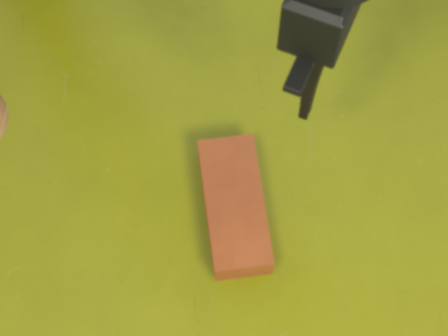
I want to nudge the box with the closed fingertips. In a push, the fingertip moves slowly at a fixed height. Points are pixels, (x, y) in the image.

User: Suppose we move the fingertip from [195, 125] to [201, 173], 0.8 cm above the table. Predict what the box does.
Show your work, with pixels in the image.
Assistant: In the image, it goes mostly down.
The center of mass is at [234, 206].
The push's line passes left of the center of mass.
Pushing down, left of the center of mass, turns it counterclockwise.
Answer: It slides, and turns counterclockwise by about 10° (seen from above).
